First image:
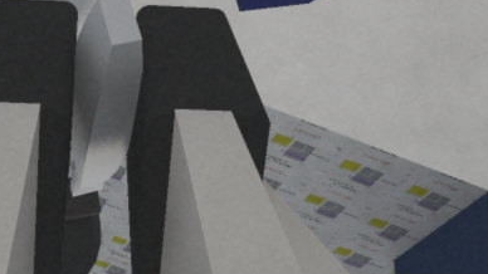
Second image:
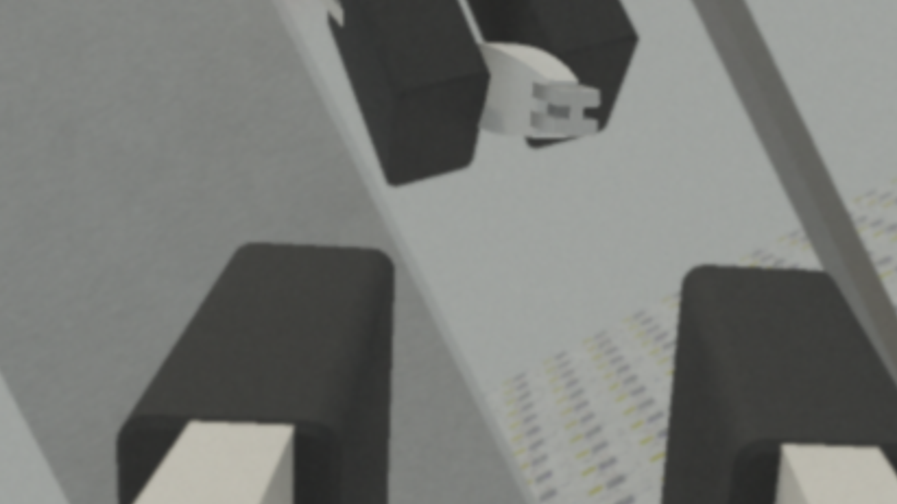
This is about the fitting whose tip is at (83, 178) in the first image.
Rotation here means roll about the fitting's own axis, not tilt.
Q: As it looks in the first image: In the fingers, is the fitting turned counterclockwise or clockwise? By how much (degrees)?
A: counterclockwise, 16°

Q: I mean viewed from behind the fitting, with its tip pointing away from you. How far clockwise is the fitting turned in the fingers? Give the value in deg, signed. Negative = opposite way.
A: -16

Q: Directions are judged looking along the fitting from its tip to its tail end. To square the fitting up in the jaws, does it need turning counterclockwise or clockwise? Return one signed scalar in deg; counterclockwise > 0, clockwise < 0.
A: 16
